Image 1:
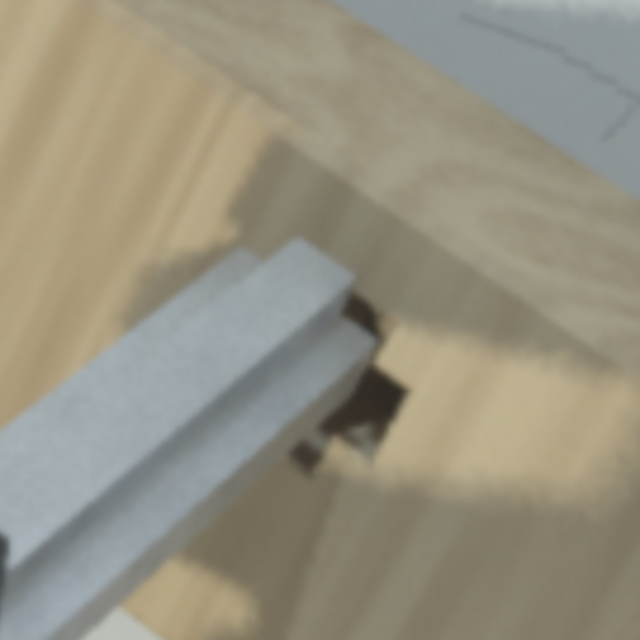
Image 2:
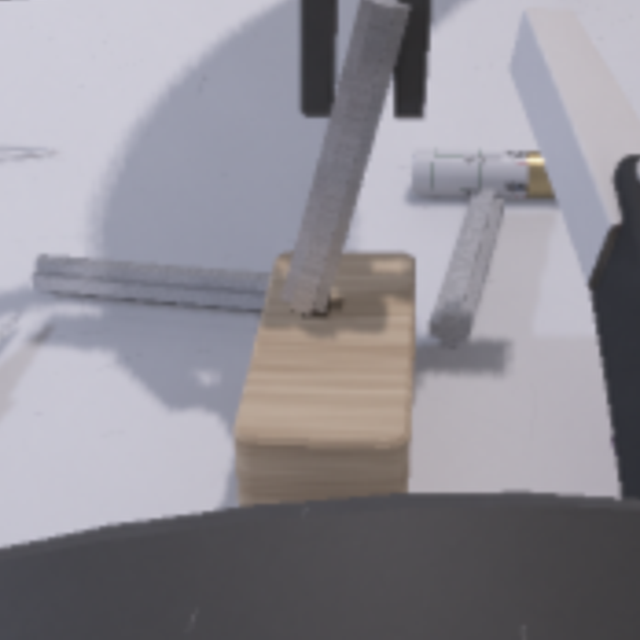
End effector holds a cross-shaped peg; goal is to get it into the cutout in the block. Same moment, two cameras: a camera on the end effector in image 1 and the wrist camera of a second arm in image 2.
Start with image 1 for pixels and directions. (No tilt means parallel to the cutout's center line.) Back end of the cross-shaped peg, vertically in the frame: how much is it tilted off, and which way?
16°, down

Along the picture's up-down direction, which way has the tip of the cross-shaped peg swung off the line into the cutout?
Upward

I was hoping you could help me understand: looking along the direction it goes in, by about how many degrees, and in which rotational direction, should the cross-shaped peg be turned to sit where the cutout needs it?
4° counterclockwise

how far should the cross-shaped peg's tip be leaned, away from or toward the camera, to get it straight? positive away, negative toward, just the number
+6°

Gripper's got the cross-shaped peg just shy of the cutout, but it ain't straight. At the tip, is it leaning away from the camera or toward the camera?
Toward
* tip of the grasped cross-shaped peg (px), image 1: (296, 320)
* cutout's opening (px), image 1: (317, 376)
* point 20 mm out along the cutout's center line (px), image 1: (182, 412)
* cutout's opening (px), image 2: (317, 303)
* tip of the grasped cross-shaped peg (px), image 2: (303, 302)
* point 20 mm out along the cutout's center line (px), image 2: (315, 241)
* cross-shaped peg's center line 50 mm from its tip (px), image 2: (351, 133)
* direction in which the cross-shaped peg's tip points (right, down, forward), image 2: [-0.20, 0.93, 0.30]
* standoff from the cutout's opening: 2 mm
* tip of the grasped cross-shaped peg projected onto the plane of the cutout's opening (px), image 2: (303, 309)
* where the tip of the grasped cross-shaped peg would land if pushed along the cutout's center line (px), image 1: (310, 317)
